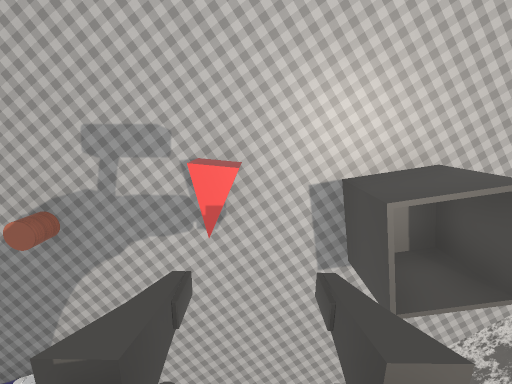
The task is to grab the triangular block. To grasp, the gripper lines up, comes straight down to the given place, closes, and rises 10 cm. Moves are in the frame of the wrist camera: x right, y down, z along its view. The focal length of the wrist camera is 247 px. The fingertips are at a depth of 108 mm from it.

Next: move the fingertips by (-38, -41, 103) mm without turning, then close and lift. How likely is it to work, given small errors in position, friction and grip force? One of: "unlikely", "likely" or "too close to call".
too close to call

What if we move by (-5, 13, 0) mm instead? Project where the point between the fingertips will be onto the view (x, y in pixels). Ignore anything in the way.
(242, 313)

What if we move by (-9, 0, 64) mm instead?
(241, 249)

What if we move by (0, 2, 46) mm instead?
(254, 258)

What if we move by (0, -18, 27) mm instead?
(254, 232)

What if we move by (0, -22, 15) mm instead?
(254, 227)

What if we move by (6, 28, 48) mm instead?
(264, 299)
